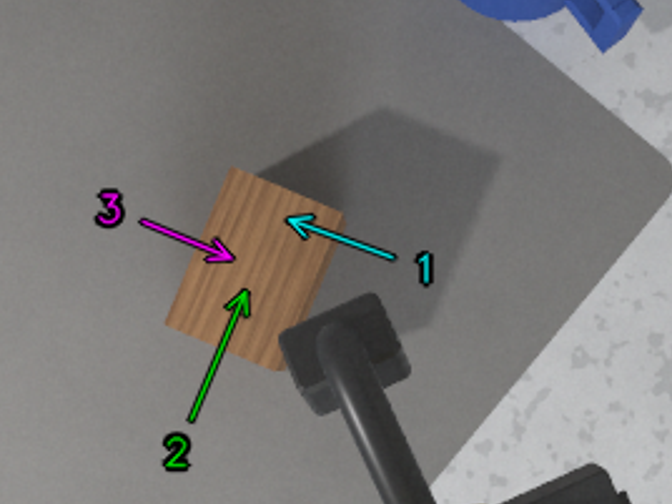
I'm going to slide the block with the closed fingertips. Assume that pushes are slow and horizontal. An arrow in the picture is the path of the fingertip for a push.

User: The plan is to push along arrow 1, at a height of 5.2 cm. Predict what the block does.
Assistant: It slides, and turns counterclockwise by about 30° (seen from above).

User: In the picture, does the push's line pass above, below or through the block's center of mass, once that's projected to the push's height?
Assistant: Above it

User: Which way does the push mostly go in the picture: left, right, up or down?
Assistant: left

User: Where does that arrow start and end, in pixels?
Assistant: From (393, 257) to (289, 220)
